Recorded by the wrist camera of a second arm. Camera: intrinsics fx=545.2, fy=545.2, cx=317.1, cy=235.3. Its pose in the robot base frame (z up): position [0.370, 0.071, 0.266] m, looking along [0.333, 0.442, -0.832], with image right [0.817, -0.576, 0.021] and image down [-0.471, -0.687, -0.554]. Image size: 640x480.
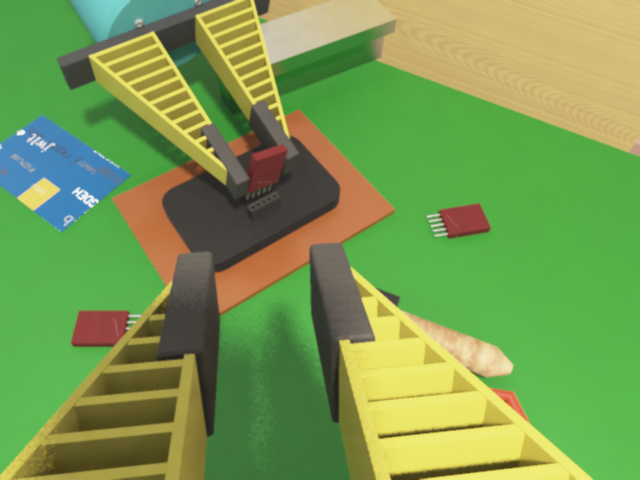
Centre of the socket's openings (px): (263,201)
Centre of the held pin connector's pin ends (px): (258,194)
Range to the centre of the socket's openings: 30.7 cm
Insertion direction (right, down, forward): [-0.02, 0.55, 0.83]
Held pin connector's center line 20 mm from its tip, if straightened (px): (255,170)
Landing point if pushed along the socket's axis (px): (259,206)
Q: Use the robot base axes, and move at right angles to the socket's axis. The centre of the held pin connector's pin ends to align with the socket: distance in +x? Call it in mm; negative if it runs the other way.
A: 3.7
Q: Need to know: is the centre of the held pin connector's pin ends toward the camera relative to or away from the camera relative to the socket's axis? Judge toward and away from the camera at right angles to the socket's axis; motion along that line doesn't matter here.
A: Toward
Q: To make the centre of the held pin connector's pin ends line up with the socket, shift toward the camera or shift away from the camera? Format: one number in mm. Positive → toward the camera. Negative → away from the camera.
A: -3.1
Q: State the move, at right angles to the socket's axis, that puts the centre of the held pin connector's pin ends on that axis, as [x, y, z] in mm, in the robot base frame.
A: [3.7, 1.6, 0.0]
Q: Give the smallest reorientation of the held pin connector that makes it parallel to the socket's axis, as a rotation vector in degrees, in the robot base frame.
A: [-7, -12, 0]
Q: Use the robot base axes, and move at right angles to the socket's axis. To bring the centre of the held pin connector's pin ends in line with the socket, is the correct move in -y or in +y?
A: +y
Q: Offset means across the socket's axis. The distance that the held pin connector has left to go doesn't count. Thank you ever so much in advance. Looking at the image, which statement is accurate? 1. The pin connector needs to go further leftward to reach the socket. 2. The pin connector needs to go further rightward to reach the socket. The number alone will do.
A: 2
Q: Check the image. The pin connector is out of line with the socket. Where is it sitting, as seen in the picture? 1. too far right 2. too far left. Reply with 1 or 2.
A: 2
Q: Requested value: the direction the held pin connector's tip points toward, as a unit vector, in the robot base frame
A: [-0.21, 0.12, -0.97]
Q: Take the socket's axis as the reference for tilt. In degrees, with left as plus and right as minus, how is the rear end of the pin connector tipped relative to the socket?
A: -14°
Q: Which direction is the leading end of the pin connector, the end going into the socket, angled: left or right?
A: left
